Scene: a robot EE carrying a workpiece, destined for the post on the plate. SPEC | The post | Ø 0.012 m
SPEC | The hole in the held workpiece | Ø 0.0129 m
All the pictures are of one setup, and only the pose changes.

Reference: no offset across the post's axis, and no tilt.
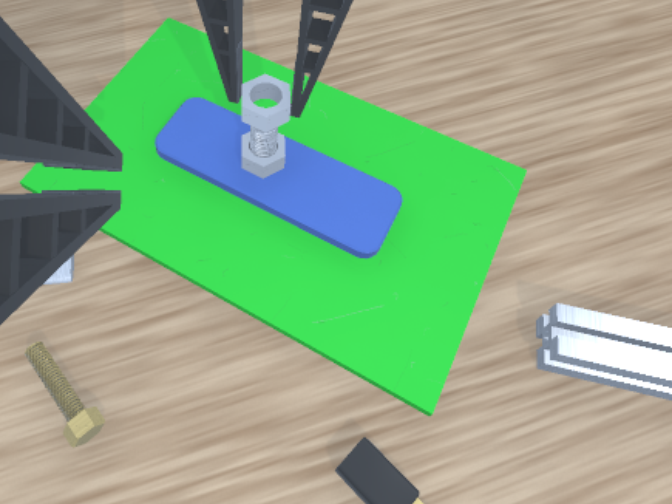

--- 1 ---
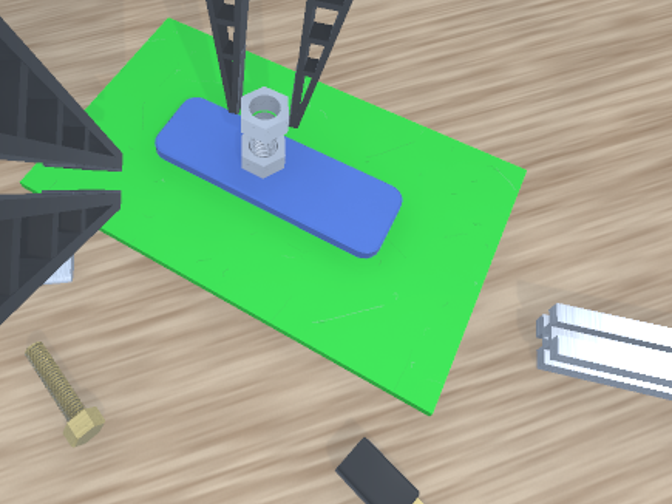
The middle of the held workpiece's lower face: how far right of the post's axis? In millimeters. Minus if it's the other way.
-0.2
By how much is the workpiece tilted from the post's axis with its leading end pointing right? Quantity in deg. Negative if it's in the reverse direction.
0
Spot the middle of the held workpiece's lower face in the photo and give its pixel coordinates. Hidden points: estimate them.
(264, 122)
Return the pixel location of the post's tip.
(264, 122)
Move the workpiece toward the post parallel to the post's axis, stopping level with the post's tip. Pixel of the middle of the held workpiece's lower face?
(264, 122)

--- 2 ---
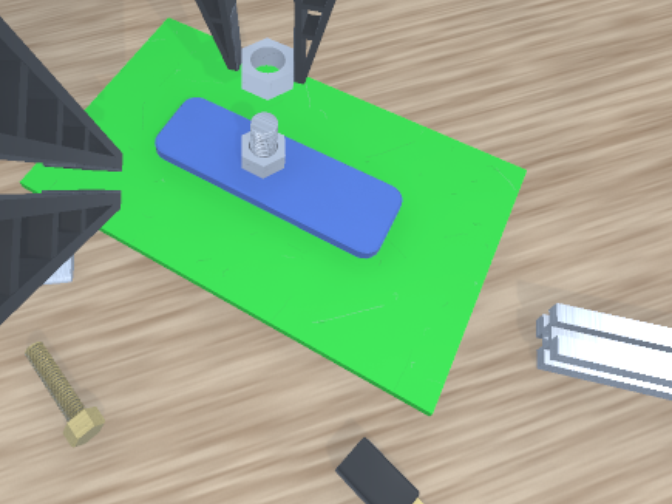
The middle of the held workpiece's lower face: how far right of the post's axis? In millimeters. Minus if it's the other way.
0.0
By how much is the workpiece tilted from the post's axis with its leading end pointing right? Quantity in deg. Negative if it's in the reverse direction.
0
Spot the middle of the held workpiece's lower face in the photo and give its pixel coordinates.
(266, 78)
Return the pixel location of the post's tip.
(264, 122)
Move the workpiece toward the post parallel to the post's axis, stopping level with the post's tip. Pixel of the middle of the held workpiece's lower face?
(264, 122)

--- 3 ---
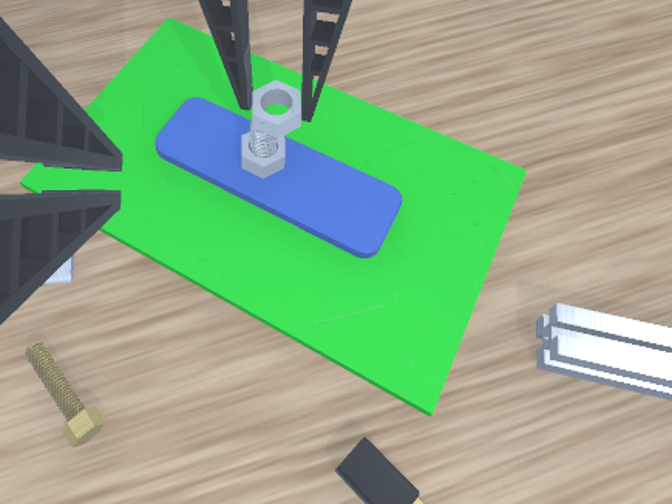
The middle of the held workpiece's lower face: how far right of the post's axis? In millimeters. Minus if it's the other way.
5.0
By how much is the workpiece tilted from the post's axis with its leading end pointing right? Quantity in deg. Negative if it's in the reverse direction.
3
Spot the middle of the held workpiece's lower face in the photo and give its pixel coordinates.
(276, 116)
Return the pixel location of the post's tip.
(264, 122)
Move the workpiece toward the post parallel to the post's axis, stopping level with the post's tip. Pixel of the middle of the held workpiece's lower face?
(276, 123)

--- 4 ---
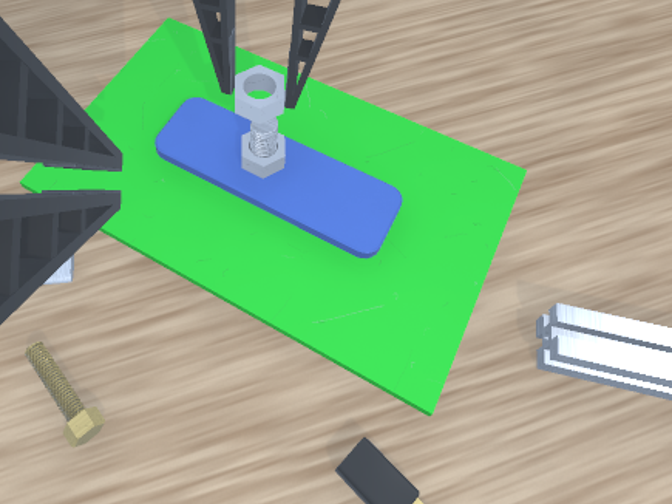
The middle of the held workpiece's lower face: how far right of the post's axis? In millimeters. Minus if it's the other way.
-2.6
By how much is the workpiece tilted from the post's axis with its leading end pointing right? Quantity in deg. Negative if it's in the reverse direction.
0
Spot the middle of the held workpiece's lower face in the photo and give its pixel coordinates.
(259, 102)
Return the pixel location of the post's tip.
(264, 122)
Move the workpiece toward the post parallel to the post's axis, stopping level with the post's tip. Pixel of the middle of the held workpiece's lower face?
(258, 123)

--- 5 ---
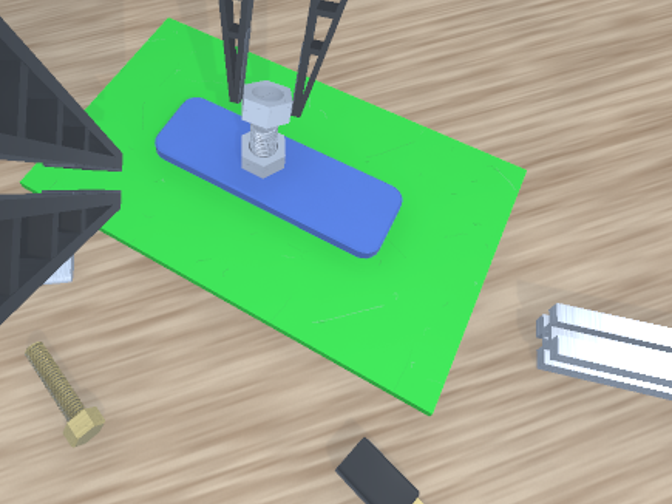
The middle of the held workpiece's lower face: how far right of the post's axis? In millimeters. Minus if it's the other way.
0.0
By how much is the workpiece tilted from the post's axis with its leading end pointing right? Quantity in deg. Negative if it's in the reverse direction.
-4
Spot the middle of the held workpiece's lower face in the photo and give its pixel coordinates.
(264, 114)
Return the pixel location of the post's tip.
(264, 122)
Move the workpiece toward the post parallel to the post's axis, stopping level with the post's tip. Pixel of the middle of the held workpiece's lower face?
(264, 122)

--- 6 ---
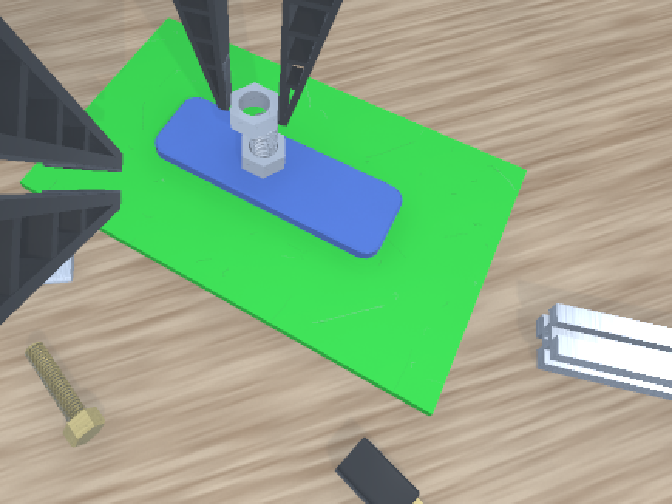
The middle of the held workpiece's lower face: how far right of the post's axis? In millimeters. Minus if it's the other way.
-4.5
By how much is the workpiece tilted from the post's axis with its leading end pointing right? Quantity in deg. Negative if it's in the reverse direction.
0
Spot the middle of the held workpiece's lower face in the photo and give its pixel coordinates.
(253, 118)
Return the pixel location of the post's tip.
(264, 122)
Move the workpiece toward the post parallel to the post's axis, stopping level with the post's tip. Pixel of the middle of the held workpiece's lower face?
(253, 118)

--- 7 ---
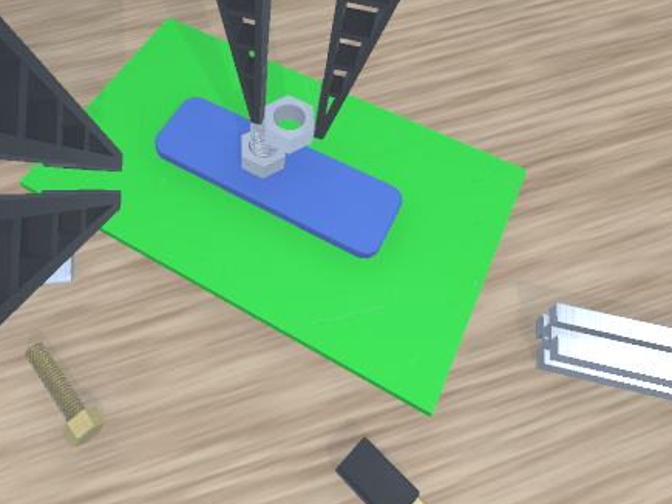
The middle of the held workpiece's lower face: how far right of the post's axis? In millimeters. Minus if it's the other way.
9.9
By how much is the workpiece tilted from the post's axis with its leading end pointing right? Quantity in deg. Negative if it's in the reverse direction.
0
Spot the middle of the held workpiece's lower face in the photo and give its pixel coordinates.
(287, 132)
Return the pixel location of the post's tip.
(264, 122)
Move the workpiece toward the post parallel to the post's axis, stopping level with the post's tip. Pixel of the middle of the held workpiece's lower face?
(287, 136)
